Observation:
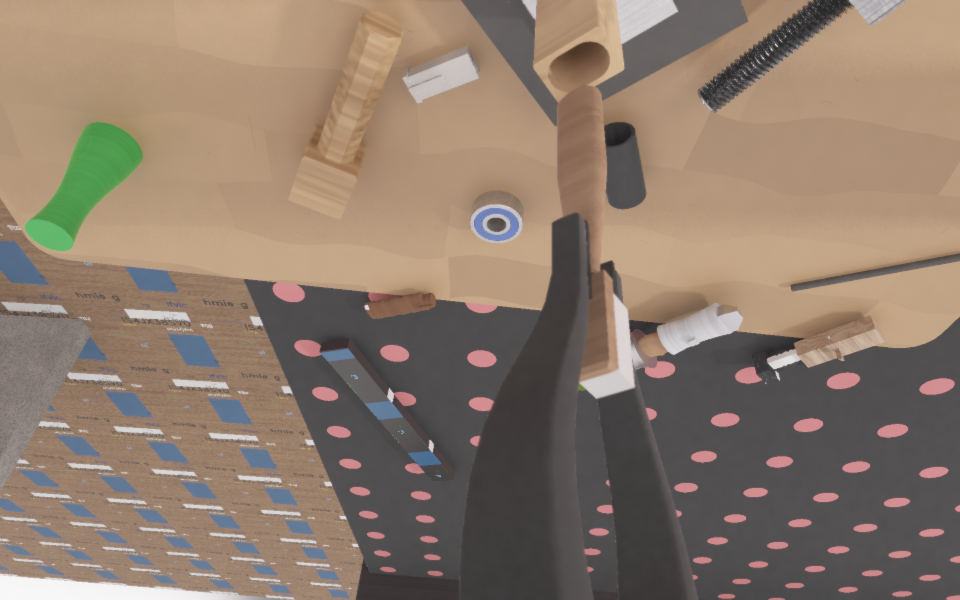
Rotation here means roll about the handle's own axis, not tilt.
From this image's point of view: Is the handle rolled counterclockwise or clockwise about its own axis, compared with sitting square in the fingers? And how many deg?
5° counterclockwise

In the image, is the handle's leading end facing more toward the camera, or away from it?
Away
